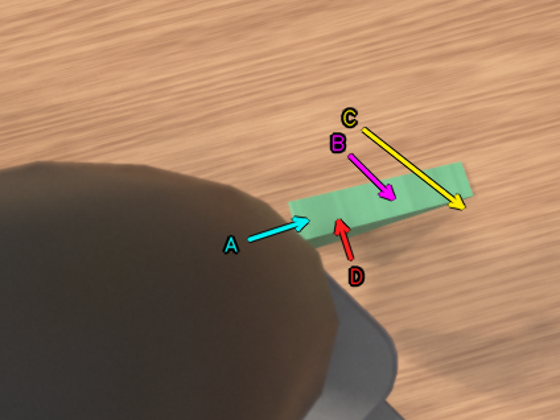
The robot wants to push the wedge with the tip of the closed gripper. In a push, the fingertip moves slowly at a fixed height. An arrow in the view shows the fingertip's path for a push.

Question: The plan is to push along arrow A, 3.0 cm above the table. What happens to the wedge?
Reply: It slides along with almost no turn.
